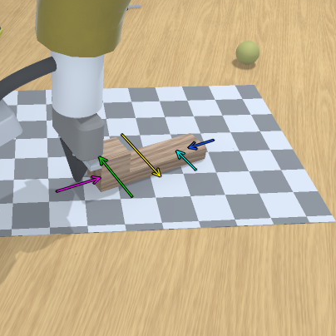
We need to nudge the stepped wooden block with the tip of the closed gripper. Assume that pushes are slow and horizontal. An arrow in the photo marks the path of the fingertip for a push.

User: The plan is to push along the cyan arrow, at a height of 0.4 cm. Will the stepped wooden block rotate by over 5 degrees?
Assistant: Yes
